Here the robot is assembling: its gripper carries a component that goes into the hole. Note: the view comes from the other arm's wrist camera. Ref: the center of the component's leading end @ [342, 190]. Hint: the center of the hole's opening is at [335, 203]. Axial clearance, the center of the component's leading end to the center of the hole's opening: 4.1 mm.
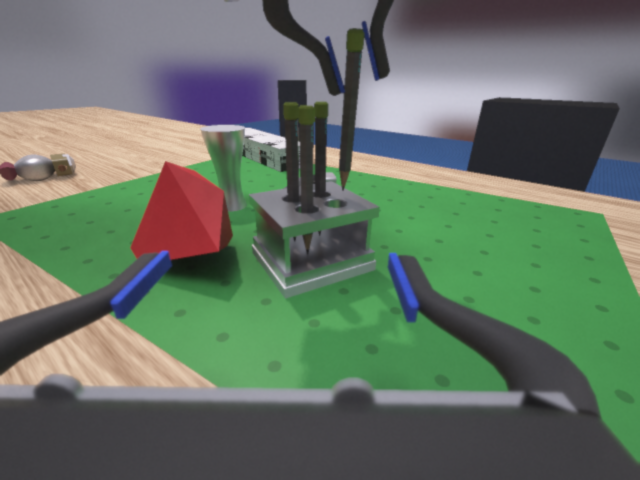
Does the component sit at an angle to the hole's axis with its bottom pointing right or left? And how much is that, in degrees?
1° left

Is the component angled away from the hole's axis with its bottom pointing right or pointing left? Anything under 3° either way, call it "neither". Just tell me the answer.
neither
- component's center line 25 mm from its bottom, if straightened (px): [344, 151]
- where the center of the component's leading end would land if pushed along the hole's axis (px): [342, 196]
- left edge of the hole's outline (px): [323, 202]

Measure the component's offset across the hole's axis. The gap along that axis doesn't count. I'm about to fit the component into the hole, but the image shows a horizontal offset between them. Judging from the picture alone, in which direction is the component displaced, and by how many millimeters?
Right, 4.4 mm.

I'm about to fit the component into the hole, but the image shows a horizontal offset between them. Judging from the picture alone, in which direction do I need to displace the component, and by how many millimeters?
Left, 4.4 mm.
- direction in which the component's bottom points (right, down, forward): [-0.02, 0.76, 0.66]

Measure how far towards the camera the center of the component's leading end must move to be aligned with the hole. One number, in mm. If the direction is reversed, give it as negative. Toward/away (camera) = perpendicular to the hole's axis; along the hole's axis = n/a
11.8

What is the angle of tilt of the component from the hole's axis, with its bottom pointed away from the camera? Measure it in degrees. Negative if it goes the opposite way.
13

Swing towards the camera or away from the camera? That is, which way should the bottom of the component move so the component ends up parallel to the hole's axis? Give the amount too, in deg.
13° towards
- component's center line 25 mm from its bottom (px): [345, 154]
